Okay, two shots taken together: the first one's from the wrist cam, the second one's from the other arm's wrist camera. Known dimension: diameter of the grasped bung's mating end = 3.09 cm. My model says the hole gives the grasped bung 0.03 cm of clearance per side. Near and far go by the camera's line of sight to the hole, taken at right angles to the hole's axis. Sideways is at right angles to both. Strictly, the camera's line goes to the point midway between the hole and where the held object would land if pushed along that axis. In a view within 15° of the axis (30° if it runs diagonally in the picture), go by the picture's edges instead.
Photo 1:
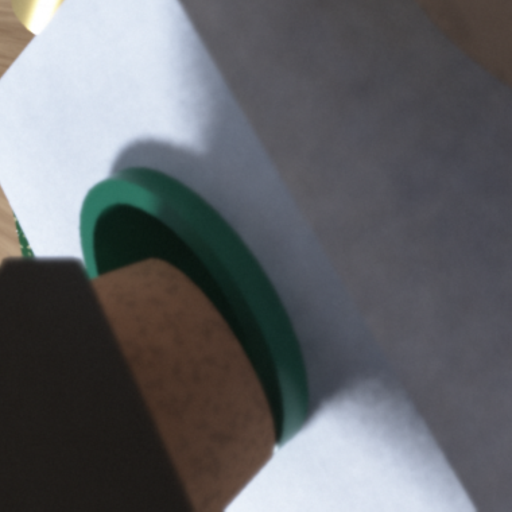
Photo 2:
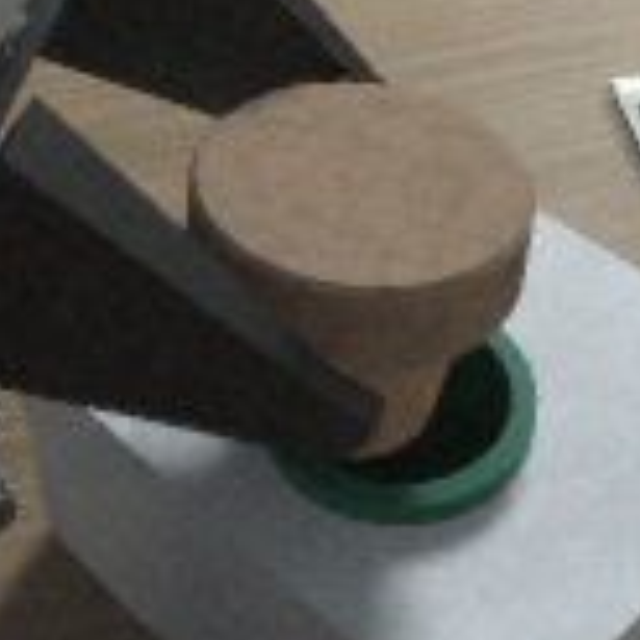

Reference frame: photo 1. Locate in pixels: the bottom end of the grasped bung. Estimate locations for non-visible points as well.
[198, 357]
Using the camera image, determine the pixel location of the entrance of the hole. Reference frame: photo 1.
[166, 316]
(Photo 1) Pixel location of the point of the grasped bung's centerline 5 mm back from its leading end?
[165, 379]
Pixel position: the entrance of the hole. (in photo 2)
[396, 390]
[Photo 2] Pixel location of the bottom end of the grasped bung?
[341, 387]
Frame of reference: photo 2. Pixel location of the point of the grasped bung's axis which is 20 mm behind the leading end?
[352, 275]
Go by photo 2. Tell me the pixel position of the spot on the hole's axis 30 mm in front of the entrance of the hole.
[396, 228]
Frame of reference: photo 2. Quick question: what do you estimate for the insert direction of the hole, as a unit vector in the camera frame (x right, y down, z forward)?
[0.04, 0.82, 0.58]
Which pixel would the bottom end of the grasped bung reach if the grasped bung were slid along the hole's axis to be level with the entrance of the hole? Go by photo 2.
[341, 395]
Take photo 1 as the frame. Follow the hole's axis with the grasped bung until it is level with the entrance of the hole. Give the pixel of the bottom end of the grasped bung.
[208, 351]
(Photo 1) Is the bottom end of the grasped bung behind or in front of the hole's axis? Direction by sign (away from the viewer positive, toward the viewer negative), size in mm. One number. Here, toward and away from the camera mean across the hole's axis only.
-4.6
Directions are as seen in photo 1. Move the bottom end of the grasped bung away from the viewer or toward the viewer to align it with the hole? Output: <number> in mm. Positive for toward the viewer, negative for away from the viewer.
-4.6
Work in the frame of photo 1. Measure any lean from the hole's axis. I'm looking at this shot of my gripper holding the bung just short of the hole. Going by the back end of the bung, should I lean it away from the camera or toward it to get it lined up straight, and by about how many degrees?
Toward the camera, 6°
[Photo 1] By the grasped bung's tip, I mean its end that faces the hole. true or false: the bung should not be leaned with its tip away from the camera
false
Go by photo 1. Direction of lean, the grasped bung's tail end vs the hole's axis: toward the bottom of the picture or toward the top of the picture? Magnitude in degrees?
Up, 2 degrees
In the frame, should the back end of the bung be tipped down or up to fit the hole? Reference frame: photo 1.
down
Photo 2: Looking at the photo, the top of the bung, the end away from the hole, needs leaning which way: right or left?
left
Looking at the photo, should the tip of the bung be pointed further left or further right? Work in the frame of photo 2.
It should be pointed further right.
